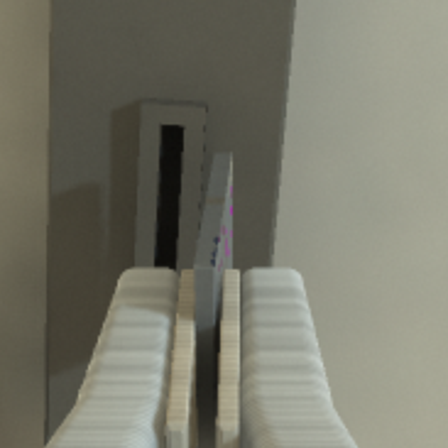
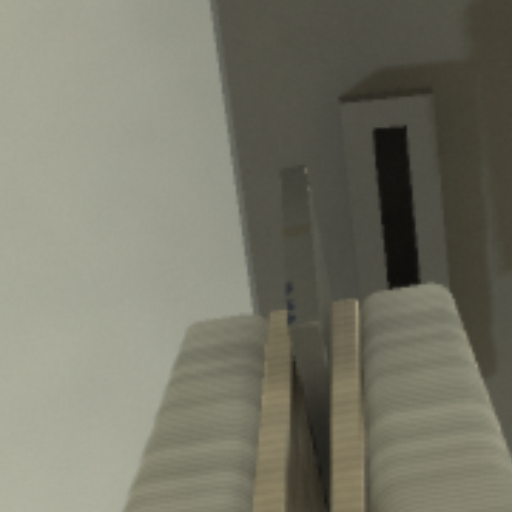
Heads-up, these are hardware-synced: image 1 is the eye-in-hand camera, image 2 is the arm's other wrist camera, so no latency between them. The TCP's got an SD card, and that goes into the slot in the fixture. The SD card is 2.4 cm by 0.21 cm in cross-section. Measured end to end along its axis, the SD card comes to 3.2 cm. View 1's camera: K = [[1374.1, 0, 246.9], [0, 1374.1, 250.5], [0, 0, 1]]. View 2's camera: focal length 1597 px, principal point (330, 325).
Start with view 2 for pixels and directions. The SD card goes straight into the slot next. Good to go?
Not yet. Tilt the SD card's rear end 2.5 degrees to the left, pivoting on its leading end. Turn it 4.2 degrees clockwise, as seen from its rear end. Shift the SD card 7.3 mm to the right. Then push it straight in.
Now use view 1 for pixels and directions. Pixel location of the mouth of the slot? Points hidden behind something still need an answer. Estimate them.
(167, 216)
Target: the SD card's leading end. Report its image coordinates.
(224, 243)
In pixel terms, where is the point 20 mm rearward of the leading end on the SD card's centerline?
(213, 318)
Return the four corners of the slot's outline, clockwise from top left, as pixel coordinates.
(160, 124), (184, 125), (174, 304), (152, 302)
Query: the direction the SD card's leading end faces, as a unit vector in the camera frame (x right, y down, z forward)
[0.04, -0.42, 0.91]
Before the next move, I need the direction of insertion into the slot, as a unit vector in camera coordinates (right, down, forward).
[0.00, -0.42, 0.91]
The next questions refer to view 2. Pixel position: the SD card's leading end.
(319, 298)
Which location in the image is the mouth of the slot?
(402, 261)
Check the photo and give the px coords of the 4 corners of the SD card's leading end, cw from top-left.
(280, 168), (305, 163), (356, 419), (332, 423)
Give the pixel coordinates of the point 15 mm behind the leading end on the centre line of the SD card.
(326, 375)
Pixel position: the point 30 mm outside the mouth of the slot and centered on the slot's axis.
(419, 419)
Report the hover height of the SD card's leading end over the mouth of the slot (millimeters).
6.8
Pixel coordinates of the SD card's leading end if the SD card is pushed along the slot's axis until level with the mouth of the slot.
(320, 267)
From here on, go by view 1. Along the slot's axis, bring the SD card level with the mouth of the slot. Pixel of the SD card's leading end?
(224, 221)
